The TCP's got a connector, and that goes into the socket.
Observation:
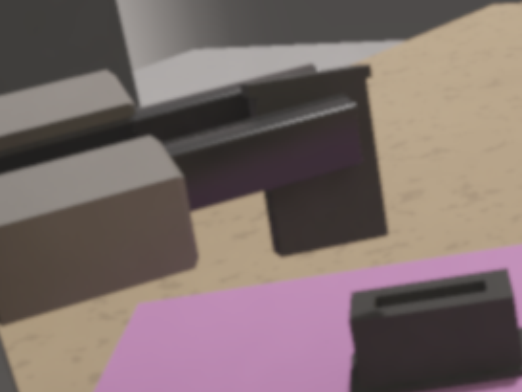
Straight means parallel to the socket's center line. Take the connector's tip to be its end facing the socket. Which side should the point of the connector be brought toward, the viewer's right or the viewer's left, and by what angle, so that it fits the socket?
The viewer's right, 2°

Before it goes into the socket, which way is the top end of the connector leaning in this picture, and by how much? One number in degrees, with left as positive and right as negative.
-2°

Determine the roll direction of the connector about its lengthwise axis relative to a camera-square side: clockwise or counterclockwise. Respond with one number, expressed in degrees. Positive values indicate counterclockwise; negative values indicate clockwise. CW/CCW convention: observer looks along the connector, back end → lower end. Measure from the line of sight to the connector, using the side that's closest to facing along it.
15

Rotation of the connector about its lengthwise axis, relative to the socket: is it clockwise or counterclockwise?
counterclockwise

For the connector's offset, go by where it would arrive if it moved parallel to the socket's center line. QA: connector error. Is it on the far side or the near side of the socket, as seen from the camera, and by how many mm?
Near side, 3 mm

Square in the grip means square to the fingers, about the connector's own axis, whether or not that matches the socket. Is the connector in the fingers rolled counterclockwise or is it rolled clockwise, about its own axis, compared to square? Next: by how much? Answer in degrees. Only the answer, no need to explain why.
3 deg clockwise

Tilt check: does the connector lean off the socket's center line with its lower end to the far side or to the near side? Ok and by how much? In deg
7 deg to the near side

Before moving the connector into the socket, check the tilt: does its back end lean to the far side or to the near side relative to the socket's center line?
far side

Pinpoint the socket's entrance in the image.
(430, 294)

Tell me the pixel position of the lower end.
(331, 244)

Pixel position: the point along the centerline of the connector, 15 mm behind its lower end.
(317, 151)

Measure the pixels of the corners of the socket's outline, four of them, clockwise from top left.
(374, 296), (485, 279), (487, 291), (374, 308)

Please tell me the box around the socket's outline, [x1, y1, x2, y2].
[374, 279, 487, 308]

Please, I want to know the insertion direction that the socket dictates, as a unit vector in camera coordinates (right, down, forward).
[0.16, 0.94, 0.32]

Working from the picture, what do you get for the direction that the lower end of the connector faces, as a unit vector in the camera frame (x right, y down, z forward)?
[0.14, 0.97, 0.20]

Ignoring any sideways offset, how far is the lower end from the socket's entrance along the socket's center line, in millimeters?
12 mm

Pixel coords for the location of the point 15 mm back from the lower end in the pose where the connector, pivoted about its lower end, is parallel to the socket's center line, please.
(314, 153)

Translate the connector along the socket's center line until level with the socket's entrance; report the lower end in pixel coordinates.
(344, 316)

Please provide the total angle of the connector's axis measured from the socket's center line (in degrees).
7
